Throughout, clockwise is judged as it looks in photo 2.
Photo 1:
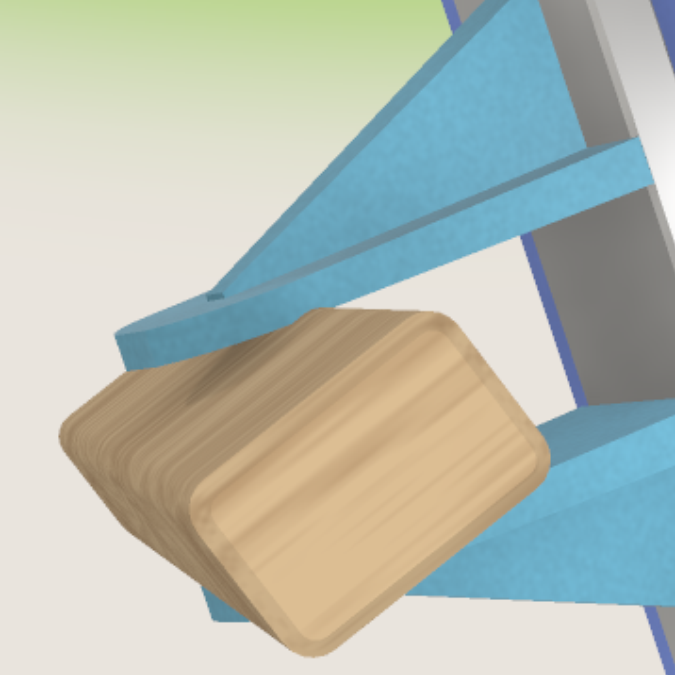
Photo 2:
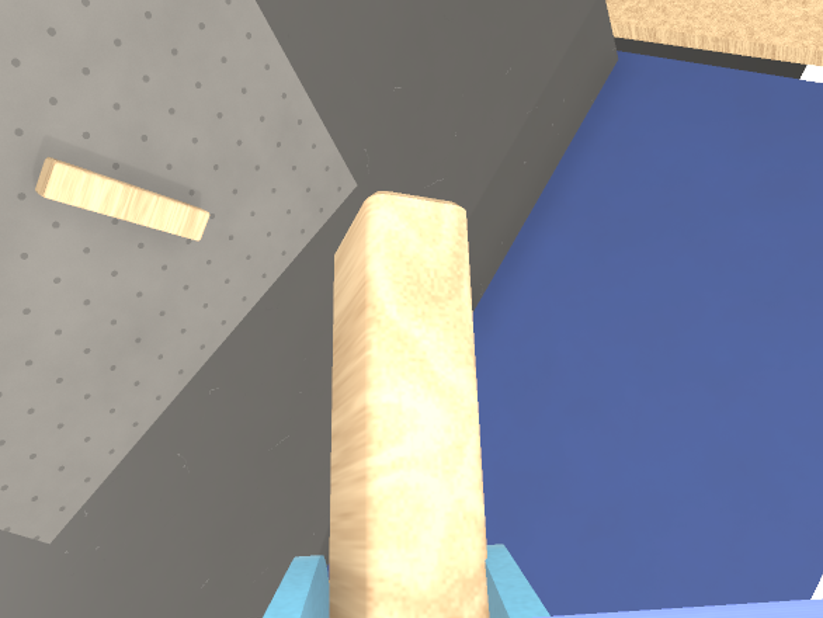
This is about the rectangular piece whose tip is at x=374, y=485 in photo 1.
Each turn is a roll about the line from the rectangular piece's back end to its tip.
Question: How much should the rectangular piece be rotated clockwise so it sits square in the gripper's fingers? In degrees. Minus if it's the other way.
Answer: -19
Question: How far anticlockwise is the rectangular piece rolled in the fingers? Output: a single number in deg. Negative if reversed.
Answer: -19
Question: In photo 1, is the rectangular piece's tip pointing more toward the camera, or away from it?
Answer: Toward
